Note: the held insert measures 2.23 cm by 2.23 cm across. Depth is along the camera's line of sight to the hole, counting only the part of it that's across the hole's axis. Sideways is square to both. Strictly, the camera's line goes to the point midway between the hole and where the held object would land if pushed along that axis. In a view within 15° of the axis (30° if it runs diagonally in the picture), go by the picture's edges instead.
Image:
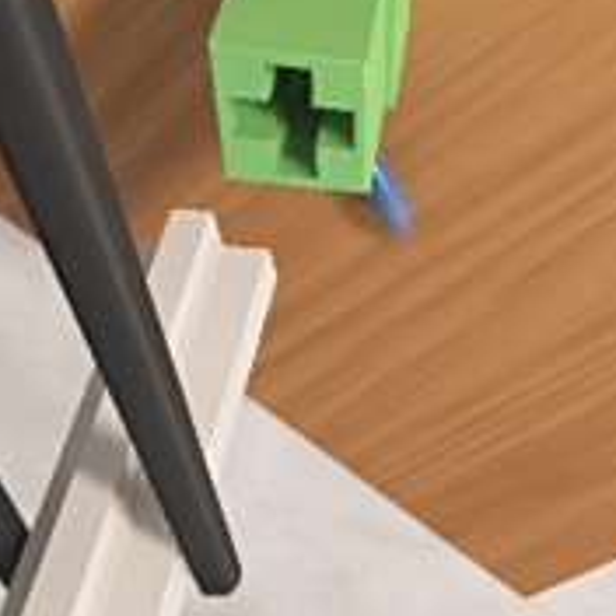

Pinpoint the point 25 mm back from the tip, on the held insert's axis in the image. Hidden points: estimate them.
(175, 363)
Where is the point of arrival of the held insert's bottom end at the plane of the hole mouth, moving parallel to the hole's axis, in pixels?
(250, 121)
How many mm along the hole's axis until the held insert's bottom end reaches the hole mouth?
41 mm
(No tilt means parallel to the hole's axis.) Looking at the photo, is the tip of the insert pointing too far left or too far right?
It's pointing too far right.
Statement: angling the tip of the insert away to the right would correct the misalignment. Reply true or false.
false
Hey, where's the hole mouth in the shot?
(292, 124)
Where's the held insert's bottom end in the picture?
(211, 254)
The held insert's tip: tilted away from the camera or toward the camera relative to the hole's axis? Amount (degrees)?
Toward, 6.7 deg
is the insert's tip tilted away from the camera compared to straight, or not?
no
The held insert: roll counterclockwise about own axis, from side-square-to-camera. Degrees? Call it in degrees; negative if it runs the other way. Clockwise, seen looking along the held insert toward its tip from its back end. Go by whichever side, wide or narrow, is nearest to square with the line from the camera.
27.4
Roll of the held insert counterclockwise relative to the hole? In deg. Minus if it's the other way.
7.3
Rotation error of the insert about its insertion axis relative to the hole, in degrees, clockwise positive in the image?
-7.3
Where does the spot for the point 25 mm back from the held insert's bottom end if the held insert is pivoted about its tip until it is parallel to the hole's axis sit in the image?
(182, 353)
